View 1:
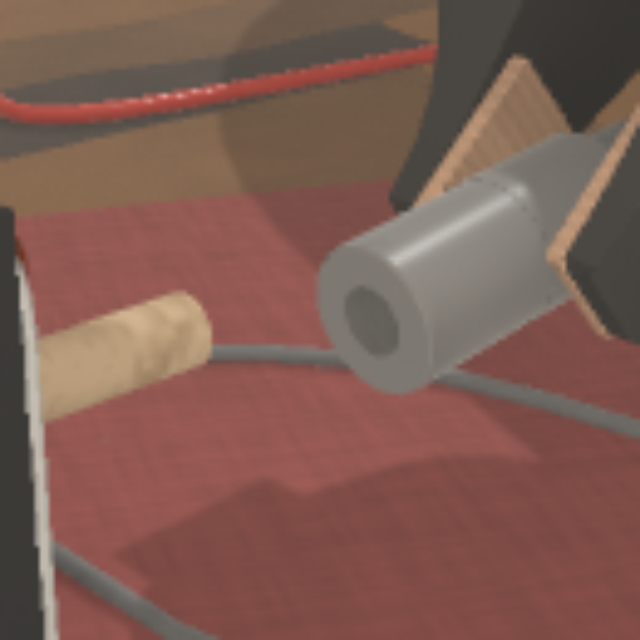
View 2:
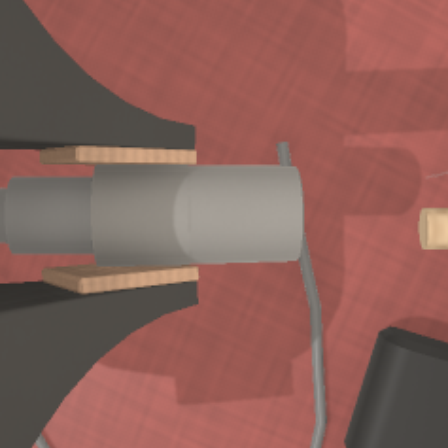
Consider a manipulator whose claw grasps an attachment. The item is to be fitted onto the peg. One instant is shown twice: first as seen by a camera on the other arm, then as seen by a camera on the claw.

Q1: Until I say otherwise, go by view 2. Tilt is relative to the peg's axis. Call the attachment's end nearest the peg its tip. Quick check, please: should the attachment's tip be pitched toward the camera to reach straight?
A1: Yes

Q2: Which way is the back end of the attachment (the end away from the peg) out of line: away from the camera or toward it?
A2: Toward it

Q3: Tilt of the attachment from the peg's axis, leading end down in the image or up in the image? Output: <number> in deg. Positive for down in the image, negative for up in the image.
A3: -1

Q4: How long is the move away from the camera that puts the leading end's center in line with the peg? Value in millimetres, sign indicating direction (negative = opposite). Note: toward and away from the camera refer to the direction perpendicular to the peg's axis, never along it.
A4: -4.5

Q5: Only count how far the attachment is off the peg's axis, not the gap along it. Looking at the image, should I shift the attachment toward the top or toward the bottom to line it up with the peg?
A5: Shift it toward the bottom of the image.

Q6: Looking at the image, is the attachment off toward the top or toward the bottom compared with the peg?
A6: It's off toward the top of the image.

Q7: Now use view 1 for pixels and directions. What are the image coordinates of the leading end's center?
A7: [371, 322]

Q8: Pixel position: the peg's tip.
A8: [187, 329]

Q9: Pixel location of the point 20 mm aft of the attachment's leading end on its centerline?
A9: [505, 246]

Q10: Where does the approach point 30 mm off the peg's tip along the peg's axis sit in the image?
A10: [417, 247]

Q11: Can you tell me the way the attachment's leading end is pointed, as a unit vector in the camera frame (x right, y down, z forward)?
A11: [-0.78, 0.43, -0.46]

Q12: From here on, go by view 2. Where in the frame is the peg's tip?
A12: [423, 229]

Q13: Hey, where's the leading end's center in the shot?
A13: [296, 213]

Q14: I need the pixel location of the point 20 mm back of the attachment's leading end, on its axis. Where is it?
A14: [177, 214]

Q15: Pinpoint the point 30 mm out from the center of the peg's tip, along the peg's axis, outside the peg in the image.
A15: [241, 230]

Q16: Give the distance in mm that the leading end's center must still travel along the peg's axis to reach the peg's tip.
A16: 21.0 mm

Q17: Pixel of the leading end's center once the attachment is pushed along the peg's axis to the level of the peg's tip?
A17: [417, 212]

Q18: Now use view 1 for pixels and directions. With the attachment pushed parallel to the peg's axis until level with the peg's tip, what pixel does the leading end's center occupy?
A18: [206, 384]

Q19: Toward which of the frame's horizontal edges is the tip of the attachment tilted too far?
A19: Toward the bottom edge
